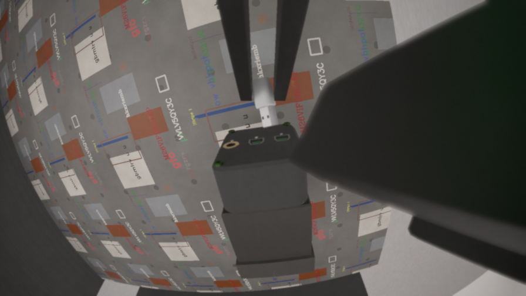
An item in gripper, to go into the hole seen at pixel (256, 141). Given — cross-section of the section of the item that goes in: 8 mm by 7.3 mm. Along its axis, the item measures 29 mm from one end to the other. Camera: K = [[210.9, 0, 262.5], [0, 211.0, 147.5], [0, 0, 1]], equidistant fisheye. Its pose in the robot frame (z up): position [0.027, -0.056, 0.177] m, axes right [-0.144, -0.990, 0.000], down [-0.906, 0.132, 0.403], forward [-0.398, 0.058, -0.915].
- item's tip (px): [270, 126]
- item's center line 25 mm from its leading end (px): [261, 86]
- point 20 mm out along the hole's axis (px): [251, 112]
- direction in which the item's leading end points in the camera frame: [0.21, 0.98, 0.07]
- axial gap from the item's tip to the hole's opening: 12.4 mm
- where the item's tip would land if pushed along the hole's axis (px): [272, 145]
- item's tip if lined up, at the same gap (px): [253, 123]
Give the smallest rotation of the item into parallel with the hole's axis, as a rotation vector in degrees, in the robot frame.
[0, -19, -4]
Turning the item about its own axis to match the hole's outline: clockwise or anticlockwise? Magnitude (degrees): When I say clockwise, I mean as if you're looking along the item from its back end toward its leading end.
Unclear from this view: somewhere between 17 deg anticlockwise and 52 deg anticlockwise. A closer look or another angle would help.
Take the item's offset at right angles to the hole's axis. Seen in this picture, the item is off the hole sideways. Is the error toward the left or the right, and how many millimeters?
Toward the right, 10.2 mm
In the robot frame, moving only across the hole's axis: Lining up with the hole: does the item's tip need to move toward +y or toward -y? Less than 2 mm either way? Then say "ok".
+y
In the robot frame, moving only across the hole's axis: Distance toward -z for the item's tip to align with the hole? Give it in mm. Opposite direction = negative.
10.1
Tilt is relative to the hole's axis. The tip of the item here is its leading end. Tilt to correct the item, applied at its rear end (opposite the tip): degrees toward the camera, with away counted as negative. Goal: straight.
19°
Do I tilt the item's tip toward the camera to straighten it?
No.
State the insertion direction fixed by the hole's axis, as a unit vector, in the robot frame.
[-1.00, 0.00, 0.00]
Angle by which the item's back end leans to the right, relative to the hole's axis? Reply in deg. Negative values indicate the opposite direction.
-3
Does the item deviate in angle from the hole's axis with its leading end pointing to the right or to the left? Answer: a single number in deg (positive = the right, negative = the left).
3
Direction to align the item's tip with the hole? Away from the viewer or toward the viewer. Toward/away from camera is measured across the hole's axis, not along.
away
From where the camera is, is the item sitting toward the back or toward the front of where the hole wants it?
front
